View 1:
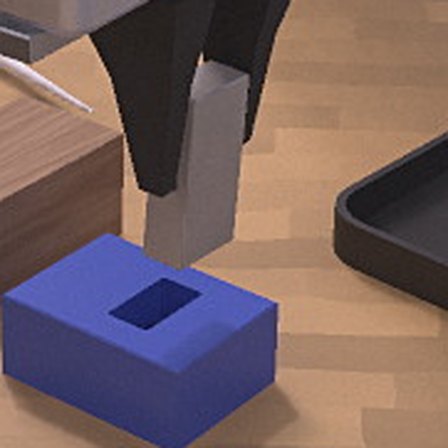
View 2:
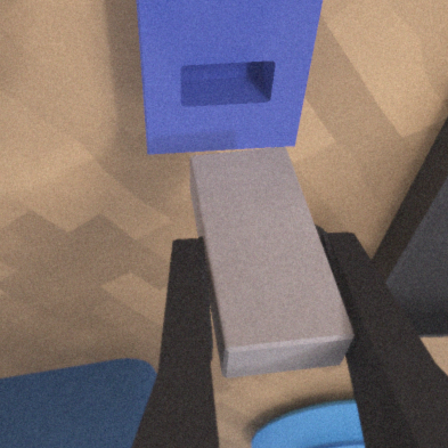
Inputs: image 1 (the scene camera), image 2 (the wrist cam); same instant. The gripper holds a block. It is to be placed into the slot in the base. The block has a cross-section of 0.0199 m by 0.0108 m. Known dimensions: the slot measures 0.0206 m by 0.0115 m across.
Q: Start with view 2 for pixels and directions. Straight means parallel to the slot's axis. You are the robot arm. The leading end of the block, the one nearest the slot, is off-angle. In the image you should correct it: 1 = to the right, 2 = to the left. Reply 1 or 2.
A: 1
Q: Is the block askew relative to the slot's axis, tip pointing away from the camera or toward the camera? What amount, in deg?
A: 2° toward
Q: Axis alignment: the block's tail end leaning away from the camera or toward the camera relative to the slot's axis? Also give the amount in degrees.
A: 2° away
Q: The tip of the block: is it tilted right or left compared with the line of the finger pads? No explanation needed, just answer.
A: left
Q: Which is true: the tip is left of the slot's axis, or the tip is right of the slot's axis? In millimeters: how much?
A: 2 mm left
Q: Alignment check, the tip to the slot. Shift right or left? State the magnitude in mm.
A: 2 mm right
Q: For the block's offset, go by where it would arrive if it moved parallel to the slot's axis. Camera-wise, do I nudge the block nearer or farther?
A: nearer
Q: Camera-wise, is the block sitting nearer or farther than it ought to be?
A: farther
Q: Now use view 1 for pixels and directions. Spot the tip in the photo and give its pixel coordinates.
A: (188, 248)
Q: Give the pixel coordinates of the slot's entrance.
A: (155, 303)
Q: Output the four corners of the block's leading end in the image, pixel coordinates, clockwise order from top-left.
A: (144, 255), (195, 226), (230, 241), (179, 271)
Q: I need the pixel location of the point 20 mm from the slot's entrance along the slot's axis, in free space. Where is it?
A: (157, 225)
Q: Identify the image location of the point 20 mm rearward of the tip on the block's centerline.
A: (195, 166)
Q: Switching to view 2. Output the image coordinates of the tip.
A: (236, 167)
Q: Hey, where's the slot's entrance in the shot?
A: (226, 84)
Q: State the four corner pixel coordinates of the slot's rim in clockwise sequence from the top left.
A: (180, 65), (276, 60), (270, 102), (180, 107)
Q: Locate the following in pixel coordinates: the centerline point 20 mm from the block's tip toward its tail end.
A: (257, 247)
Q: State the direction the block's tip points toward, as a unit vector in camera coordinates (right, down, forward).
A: [-0.10, -0.70, 0.71]
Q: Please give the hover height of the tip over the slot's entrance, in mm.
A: 17
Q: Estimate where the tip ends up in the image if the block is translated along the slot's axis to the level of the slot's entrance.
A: (225, 114)
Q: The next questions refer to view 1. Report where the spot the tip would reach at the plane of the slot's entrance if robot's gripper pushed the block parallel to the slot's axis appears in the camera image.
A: (186, 316)
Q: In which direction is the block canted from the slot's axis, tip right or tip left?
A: left
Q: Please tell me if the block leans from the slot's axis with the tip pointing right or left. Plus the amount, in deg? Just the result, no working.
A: 3° left
